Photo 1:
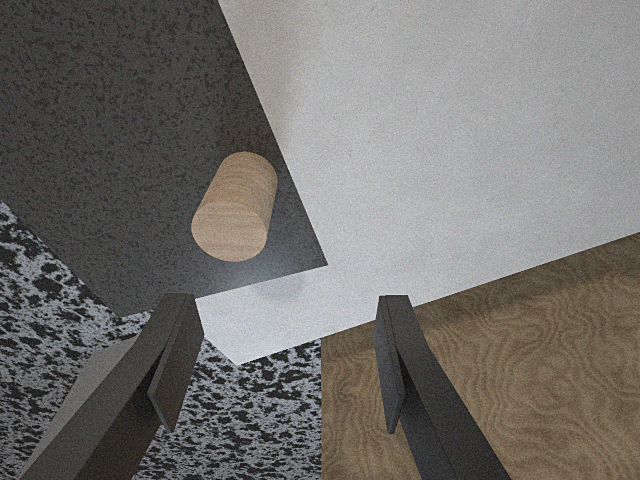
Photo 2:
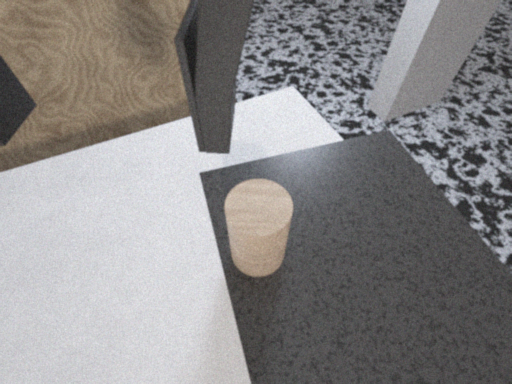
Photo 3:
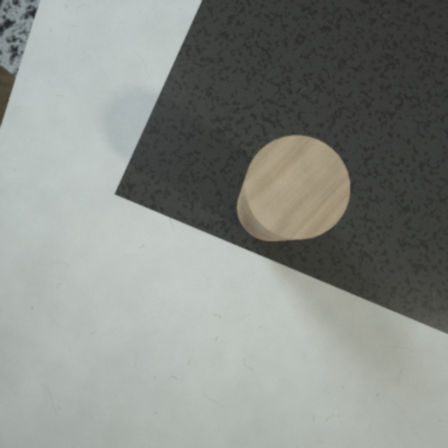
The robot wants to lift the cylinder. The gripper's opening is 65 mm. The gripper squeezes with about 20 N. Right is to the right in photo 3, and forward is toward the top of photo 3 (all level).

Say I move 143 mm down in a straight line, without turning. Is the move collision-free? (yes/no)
yes
